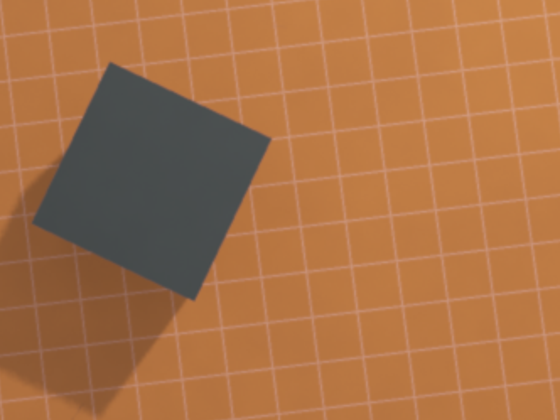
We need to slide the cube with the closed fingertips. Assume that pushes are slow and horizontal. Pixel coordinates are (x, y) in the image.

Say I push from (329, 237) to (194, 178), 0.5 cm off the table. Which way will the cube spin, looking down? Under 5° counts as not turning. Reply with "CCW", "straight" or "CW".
CCW
